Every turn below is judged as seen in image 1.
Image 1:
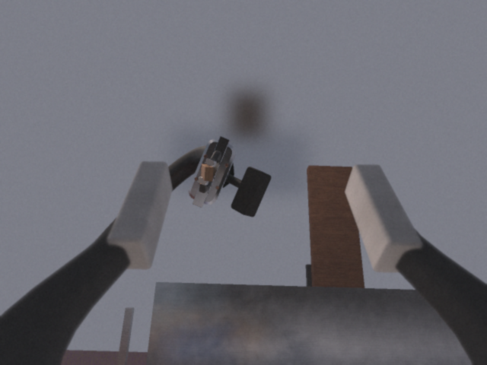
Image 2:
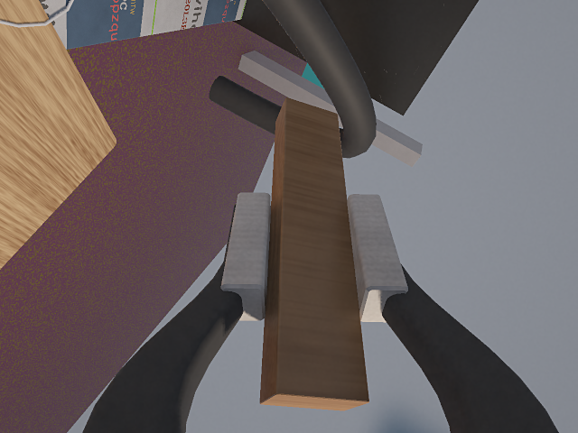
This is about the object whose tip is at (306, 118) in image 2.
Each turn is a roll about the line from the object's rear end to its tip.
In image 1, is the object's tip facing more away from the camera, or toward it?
Toward

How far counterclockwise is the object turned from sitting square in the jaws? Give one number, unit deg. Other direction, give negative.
19.0

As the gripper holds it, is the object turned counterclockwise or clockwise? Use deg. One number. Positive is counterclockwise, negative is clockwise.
19.0

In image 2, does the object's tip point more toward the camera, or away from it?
Away
